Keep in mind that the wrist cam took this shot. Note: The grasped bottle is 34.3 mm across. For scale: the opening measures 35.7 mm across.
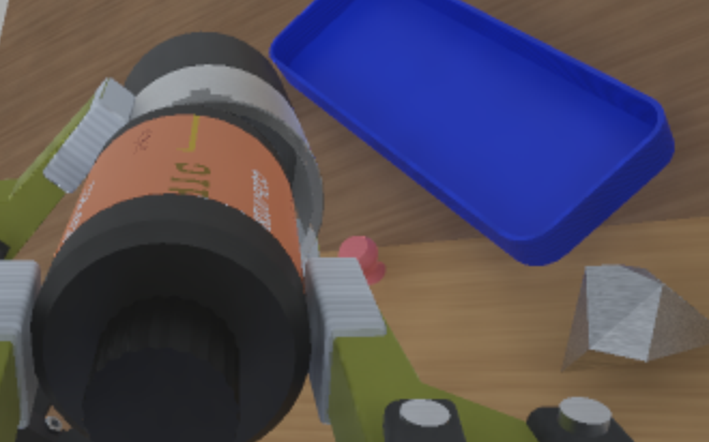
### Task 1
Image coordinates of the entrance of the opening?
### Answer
(213, 209)
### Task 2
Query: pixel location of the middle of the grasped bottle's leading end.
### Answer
(189, 201)
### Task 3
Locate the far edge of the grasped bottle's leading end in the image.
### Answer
(197, 282)
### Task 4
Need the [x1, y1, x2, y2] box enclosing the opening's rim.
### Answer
[114, 112, 312, 297]
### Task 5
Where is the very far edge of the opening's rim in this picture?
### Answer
(221, 296)
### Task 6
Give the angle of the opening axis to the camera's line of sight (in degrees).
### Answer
22°
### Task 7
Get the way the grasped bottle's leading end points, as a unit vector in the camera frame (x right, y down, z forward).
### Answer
[0.05, -0.46, 0.89]
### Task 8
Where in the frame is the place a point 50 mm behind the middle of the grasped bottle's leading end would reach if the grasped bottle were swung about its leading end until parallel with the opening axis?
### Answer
(198, 349)
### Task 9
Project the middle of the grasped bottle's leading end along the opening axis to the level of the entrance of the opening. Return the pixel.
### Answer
(188, 181)
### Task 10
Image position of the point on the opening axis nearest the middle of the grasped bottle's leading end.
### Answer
(216, 230)
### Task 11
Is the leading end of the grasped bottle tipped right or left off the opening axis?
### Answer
Right
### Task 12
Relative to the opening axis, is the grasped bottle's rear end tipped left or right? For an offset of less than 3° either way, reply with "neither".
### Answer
Left
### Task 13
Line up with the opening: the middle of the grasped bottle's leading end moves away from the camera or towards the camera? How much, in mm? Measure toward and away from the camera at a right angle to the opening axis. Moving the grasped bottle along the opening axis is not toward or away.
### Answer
Away, 5.6 mm
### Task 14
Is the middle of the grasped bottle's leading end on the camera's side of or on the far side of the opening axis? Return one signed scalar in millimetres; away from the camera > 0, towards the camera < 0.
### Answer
-5.6
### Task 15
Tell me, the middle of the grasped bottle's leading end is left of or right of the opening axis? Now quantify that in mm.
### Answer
Left, 4.1 mm
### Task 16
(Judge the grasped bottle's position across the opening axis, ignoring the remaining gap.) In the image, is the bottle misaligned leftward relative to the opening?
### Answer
Yes
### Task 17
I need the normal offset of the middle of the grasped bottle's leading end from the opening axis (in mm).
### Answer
7.0 mm
